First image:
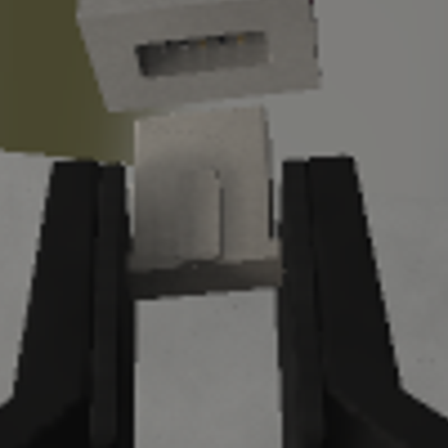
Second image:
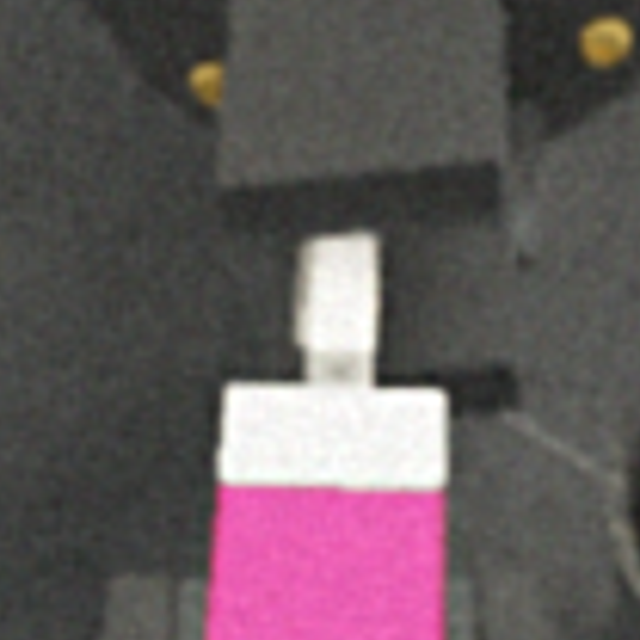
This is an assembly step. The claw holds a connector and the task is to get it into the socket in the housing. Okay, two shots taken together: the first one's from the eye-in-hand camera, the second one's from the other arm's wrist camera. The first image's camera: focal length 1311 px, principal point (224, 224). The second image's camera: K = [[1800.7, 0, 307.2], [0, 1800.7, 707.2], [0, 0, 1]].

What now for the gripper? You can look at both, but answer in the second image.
It's lined up and straight, so guide it straight in.
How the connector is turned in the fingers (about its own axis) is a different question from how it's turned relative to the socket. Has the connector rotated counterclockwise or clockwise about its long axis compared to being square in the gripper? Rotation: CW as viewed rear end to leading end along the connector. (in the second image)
counterclockwise
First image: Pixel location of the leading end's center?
(202, 124)
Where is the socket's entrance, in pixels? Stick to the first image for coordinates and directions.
(203, 54)
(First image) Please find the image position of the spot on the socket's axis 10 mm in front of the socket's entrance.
(204, 129)
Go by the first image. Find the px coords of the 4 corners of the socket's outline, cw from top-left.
(133, 45), (265, 29), (271, 64), (142, 78)
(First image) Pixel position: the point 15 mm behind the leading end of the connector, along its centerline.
(204, 249)
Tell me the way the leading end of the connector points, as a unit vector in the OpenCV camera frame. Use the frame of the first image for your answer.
[-0.02, -0.82, 0.58]
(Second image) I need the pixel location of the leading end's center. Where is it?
(339, 406)
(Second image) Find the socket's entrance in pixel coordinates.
(336, 499)
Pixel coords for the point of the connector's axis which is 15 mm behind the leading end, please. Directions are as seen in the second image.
(345, 274)
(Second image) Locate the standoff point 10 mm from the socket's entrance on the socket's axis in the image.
(340, 402)
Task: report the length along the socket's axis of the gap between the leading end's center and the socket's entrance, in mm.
9.4 mm
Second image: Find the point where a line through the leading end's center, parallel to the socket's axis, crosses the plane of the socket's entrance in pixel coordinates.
(335, 497)
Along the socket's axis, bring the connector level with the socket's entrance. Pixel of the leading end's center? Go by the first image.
(201, 54)
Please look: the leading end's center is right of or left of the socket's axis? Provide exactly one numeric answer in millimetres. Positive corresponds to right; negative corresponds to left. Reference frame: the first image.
-0.2
